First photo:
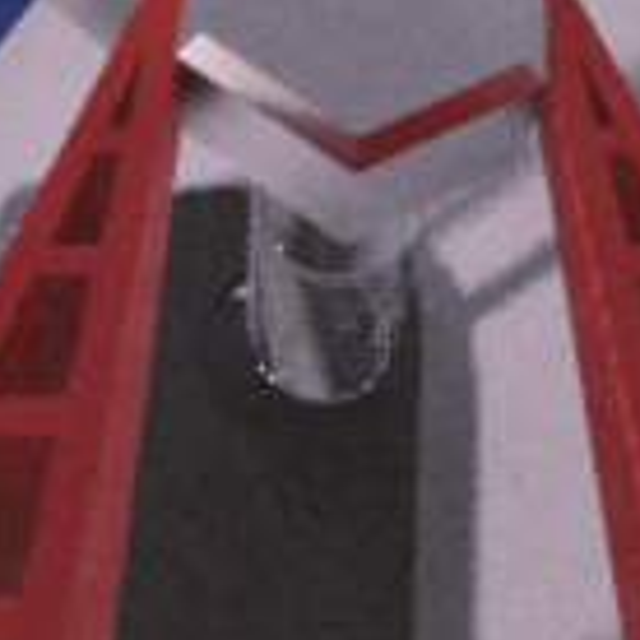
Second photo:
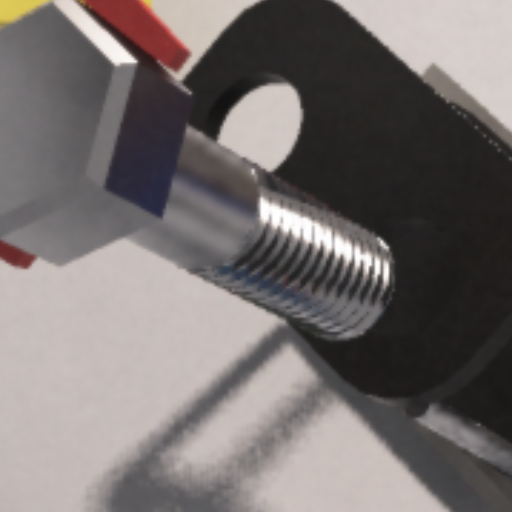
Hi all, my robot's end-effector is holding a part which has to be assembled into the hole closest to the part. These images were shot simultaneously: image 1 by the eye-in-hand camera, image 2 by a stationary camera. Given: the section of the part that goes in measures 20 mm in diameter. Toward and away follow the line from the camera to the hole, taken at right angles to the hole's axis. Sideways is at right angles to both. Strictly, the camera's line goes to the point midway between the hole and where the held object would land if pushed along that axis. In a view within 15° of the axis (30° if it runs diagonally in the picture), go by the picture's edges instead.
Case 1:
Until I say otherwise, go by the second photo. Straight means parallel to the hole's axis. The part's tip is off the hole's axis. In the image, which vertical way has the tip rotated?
Up

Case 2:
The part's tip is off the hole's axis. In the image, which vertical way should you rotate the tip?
Down

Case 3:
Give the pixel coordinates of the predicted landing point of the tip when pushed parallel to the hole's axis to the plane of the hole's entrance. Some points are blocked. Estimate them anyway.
[379, 306]

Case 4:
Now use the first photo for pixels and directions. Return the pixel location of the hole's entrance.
[275, 346]

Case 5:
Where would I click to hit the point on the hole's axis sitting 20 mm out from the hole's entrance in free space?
[272, 299]

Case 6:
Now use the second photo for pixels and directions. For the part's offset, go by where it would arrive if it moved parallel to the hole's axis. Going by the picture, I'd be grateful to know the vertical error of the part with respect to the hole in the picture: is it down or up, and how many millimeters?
Down, 6.5 mm

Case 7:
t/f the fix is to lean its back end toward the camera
false

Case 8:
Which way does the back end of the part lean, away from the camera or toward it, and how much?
Toward the camera, 2 degrees.

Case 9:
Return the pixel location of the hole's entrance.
[404, 277]

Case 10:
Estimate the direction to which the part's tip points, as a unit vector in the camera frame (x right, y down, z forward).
[0.48, 0.20, 0.85]

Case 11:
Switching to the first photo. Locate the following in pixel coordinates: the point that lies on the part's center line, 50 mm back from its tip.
[344, 160]

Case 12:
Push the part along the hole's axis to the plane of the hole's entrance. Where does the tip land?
[323, 349]

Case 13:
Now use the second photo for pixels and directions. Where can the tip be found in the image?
[347, 286]

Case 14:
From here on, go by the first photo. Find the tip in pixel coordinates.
[323, 325]

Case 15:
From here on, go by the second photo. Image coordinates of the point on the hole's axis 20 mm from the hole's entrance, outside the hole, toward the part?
[345, 237]

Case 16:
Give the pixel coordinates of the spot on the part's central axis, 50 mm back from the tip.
[183, 196]

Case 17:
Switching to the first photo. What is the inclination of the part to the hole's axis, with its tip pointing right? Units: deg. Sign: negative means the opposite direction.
-2
